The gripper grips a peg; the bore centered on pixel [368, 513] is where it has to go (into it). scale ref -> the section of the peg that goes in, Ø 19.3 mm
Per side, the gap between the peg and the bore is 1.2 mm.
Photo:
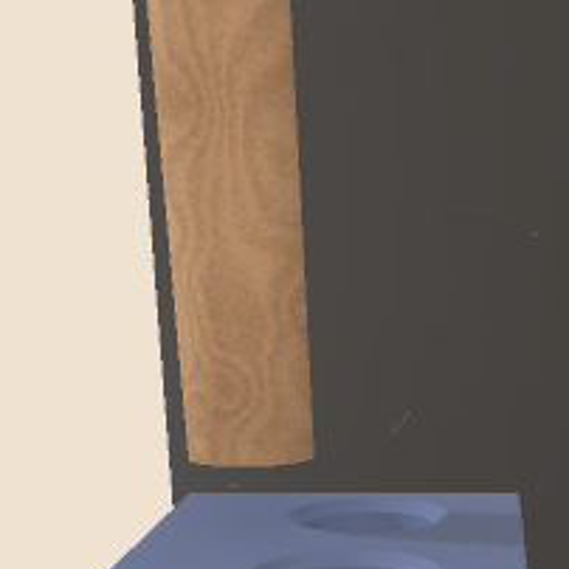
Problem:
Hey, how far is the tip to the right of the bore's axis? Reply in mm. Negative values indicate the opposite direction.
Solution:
-17.6

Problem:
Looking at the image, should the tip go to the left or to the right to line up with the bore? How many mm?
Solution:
Right, 17.6 mm

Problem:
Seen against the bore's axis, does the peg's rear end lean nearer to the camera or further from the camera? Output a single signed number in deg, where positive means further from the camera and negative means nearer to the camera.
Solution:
+2
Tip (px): (251, 457)
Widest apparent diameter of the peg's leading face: 125 px
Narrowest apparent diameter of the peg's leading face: 18 px
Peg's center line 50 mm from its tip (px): (225, 91)
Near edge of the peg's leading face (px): (249, 466)
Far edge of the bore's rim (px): (364, 499)
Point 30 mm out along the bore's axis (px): (360, 312)

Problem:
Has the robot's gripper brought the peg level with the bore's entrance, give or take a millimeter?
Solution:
No
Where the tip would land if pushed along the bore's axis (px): (256, 514)
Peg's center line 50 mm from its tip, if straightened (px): (223, 90)
